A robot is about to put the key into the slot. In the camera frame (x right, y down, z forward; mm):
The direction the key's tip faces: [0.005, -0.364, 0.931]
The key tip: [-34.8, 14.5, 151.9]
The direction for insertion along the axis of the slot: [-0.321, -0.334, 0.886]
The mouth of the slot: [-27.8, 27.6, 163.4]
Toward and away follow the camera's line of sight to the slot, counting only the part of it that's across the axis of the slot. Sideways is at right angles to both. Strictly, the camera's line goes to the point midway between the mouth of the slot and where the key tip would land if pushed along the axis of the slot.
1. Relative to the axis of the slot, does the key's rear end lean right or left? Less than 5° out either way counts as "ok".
left

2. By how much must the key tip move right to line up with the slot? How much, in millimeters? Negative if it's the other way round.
+5.1

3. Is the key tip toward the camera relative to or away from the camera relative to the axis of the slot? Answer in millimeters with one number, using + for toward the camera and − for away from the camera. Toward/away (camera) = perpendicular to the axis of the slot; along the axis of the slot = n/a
+17.7
